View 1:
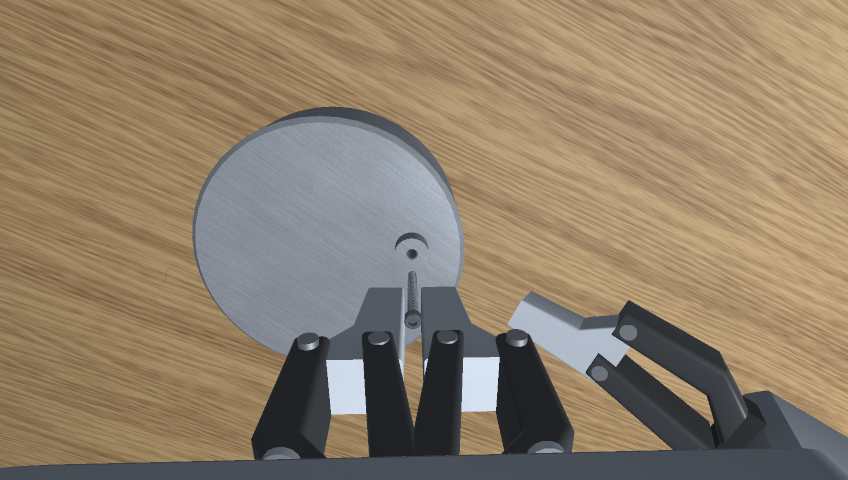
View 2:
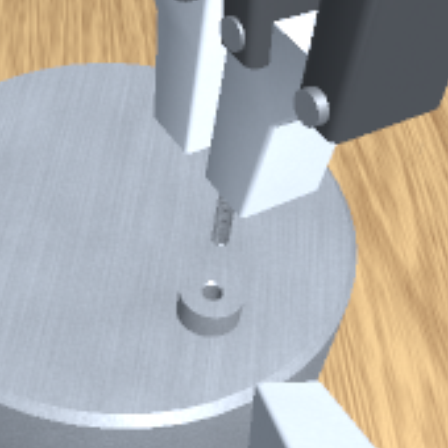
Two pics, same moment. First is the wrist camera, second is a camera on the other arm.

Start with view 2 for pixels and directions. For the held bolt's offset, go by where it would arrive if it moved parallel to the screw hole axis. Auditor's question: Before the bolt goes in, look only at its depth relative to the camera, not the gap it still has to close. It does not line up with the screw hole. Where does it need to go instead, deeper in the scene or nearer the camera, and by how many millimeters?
Deeper in the scene, 1 mm
